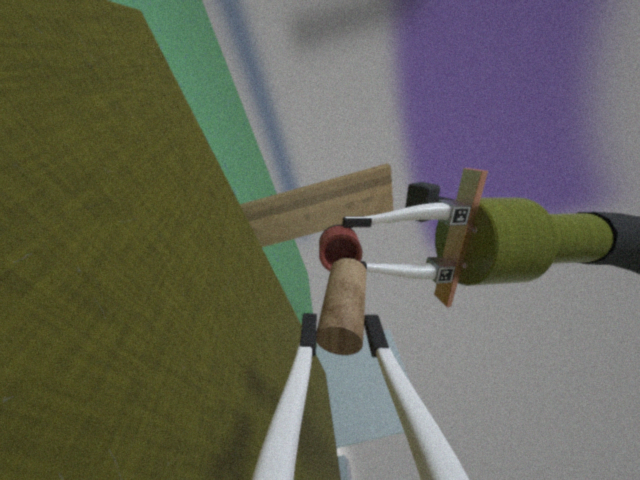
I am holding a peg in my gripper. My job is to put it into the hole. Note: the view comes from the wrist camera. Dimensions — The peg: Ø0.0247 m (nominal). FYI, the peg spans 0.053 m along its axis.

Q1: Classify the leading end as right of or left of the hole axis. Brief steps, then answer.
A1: Leading end at [348, 272], hole at [340, 254]
Gap along the axis ≈ 26.7 mm
Pushed straight in, it lands at [344, 255]
Its miss has a component of 3.6 px right
Scale that way ≈ 1.28 px/mm
Offset = 3.6 / 1.28 = 2.8 mm
Final answer: Right

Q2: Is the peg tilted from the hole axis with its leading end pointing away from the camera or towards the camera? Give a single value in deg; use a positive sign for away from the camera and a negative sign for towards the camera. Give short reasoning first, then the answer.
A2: Leading end at [348, 272]
50 mm back along its center line: [339, 336]
If it were straight, that would be at [359, 322]
The difference has a component of 14.3 px away from the camera
At about 1.55 px/mm, that's 14.3 / 1.55 = 9.2 mm
Its rear end leans asin(9.2 / 50) = 11° that way, so its leading end points towards the camera
Final answer: -11

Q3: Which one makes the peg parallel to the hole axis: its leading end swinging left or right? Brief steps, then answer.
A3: Leading end at [348, 272]
50 mm back along its center line: [339, 336]
If it were straight, that would be at [359, 322]
The difference has a component of 22.5 px left
At about 1.96 px/mm, that's 22.5 / 1.96 = 11.5 mm
Its rear end leans asin(11.5 / 50) = 13° that way, so its leading end points right
Final answer: Left

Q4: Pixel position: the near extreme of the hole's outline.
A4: [337, 239]

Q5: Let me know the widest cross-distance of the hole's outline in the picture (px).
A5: 33

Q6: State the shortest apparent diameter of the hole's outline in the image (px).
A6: 29

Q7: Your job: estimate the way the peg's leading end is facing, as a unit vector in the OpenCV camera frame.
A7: [0.18, -0.57, 0.80]

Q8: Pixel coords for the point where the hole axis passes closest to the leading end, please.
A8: [343, 271]
